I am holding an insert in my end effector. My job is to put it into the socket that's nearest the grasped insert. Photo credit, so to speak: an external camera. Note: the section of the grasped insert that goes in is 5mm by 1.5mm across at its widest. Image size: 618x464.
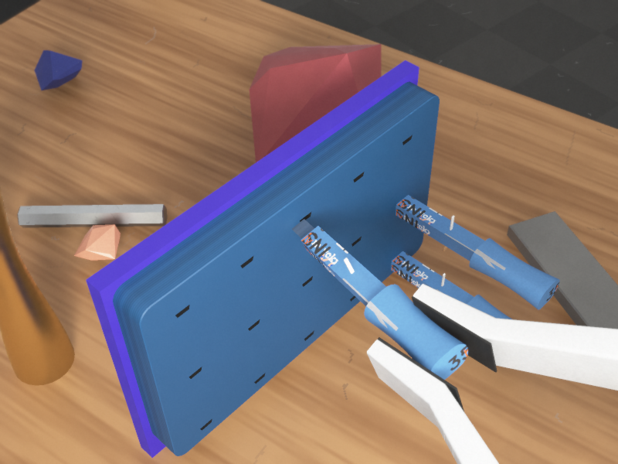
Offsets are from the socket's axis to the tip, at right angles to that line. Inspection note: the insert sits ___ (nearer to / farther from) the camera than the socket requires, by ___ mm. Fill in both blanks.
Nearer to, 2 mm
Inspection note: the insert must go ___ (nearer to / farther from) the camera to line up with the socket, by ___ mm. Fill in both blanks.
Farther from, 2 mm
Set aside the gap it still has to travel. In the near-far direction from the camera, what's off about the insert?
It's too near the camera.
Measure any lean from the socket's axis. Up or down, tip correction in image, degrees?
Down 6°
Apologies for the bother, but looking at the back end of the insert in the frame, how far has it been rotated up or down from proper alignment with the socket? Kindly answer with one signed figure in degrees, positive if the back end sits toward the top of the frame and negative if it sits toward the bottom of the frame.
-6°
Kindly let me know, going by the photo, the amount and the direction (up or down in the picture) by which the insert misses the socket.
Down, 3 mm
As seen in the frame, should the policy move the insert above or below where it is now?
Above
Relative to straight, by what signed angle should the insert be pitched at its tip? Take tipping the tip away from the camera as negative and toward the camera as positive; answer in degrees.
+13°
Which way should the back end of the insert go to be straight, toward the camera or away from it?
Away from the camera, by 13°.
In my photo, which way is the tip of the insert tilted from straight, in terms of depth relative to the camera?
Away from the camera
